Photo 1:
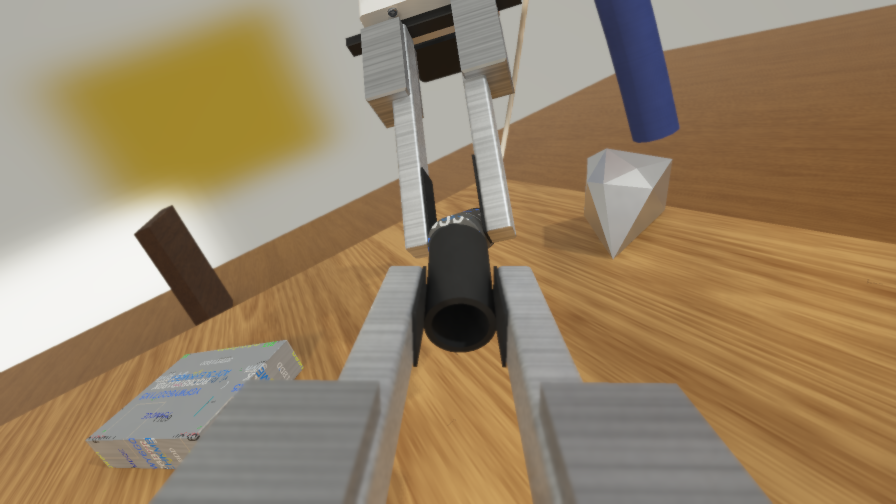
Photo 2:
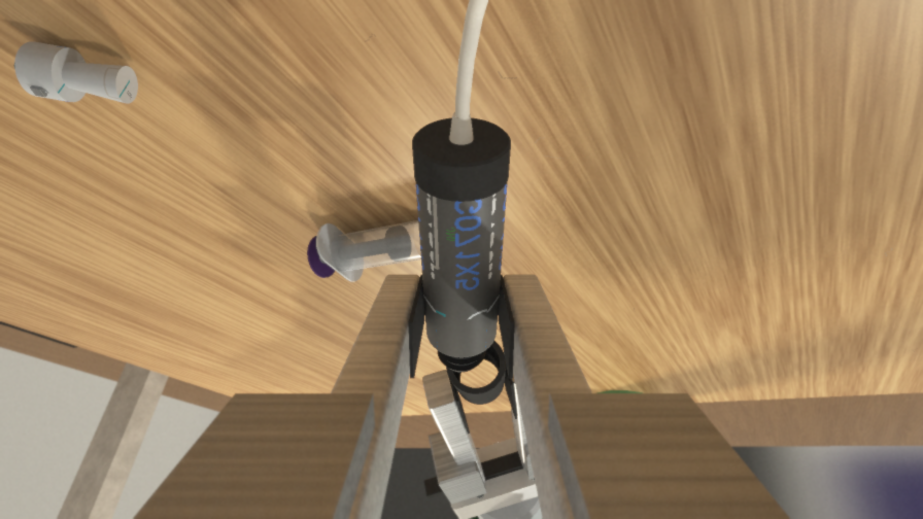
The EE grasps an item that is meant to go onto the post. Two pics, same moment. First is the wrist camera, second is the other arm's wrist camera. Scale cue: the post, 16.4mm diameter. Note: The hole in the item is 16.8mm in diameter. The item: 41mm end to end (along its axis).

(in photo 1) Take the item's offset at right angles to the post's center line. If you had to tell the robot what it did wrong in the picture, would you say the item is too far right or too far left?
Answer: I'd say it's too far right.
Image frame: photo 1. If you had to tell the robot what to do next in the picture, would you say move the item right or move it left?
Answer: I'd say move it left.
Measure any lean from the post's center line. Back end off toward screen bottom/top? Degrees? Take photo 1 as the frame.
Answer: Toward screen bottom, 25°
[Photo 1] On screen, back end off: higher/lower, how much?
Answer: Lower, 25°
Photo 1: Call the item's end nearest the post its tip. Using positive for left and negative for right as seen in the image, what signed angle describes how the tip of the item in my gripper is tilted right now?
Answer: 10°
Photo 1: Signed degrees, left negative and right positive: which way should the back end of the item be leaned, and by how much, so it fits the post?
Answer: -10°
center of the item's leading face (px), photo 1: (458, 249)
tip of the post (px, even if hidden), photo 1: (447, 248)
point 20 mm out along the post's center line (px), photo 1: (435, 255)
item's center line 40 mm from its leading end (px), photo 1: (460, 323)
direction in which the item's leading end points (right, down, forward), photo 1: [0.01, -0.54, 0.84]
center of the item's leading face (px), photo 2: (475, 363)
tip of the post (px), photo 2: (461, 356)
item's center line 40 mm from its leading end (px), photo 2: (479, 378)
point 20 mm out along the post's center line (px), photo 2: (461, 389)
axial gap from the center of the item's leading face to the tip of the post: 0.0048 m
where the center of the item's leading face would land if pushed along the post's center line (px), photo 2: (475, 354)
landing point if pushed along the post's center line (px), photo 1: (460, 247)
